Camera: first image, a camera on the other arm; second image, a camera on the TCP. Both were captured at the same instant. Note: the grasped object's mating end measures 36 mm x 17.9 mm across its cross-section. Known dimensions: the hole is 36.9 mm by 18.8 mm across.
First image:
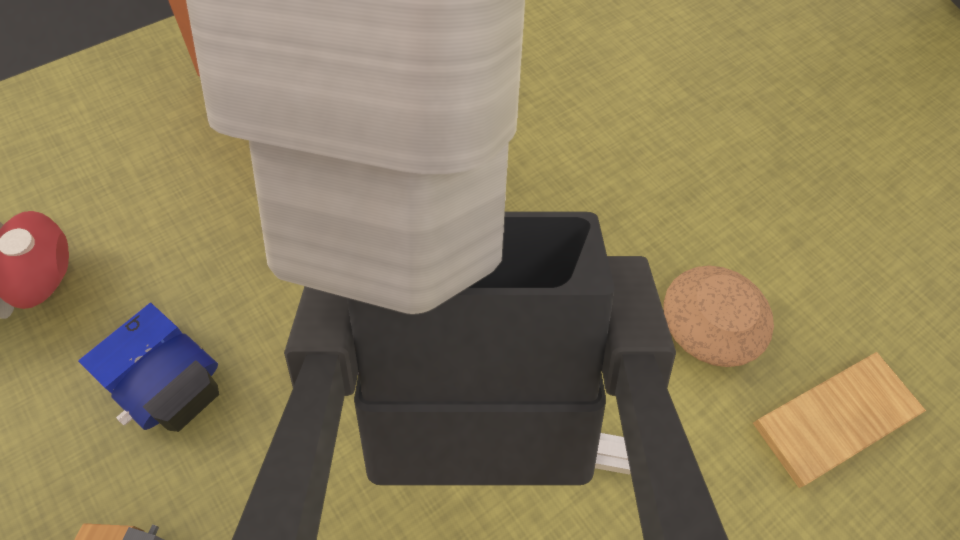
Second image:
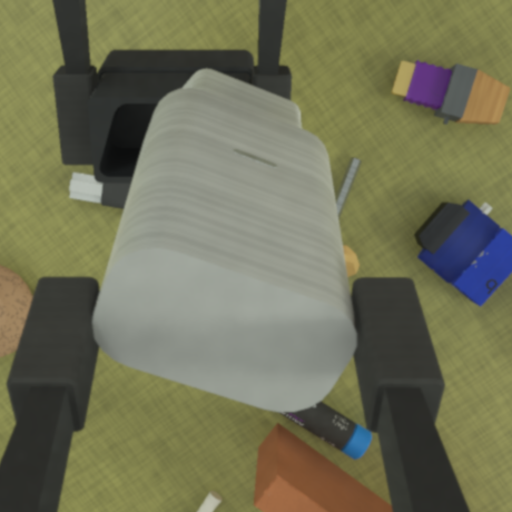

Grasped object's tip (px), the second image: (237, 117)
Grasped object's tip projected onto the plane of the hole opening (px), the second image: (237, 114)

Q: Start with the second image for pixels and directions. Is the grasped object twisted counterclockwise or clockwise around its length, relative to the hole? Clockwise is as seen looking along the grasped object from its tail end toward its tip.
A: Clockwise

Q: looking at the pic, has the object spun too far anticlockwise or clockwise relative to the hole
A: clockwise
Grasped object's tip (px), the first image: (371, 266)
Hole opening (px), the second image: (171, 141)
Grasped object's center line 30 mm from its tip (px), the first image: (360, 66)
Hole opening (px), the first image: (480, 250)
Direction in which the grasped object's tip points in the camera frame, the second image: [0.04, -0.59, 0.81]

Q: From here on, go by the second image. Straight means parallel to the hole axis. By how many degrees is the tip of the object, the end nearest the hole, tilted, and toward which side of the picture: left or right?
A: 2° to the right

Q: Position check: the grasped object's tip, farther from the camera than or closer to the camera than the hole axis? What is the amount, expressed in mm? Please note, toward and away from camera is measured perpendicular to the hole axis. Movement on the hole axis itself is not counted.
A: Closer, 8.2 mm

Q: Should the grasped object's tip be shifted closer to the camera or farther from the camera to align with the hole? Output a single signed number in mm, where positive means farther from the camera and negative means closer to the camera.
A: 8.2
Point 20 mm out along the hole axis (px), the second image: (166, 169)

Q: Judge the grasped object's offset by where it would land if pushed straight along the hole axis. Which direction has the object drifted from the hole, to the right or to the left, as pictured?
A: It has drifted to the right.

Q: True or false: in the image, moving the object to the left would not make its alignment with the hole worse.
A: True
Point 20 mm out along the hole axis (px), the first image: (480, 136)
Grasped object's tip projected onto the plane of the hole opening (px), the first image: (372, 276)
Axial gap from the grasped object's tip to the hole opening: 2.0 mm
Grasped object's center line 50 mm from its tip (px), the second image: (231, 222)

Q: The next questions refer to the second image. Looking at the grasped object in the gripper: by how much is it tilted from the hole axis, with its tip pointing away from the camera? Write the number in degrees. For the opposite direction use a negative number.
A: -6

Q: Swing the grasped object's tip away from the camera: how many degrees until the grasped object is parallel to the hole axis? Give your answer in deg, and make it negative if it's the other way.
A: 6
